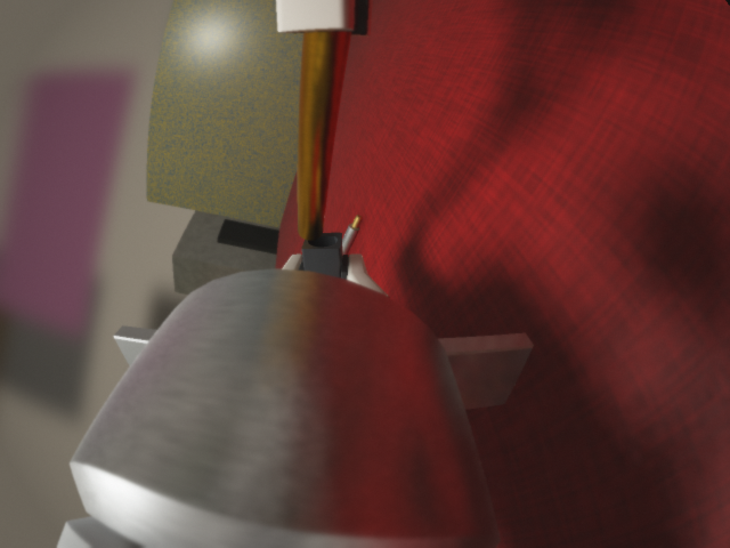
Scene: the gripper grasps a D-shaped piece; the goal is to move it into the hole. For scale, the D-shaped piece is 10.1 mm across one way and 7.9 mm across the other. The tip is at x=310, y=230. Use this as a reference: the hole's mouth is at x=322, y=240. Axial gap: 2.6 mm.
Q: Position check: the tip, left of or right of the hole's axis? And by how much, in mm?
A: 4 mm left

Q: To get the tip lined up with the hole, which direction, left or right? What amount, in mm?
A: 4 mm right

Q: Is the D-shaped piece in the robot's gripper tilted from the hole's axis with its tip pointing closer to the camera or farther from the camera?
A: Farther

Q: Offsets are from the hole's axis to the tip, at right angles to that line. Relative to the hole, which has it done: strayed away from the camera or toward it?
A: away

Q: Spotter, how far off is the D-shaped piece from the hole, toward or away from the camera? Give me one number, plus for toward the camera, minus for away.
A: -5 mm

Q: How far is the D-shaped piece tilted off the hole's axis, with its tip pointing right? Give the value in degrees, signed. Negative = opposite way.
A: -5

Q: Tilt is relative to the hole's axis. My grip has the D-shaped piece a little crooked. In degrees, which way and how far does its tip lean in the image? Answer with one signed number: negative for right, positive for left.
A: 5°

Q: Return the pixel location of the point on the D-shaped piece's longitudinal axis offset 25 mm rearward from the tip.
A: x=312, y=187

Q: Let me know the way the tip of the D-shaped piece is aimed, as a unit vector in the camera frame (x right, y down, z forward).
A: [-0.16, 0.43, 0.89]

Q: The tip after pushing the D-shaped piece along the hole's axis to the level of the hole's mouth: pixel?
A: x=311, y=236

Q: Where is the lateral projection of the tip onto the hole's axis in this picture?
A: x=322, y=234

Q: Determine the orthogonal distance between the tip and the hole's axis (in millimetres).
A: 6
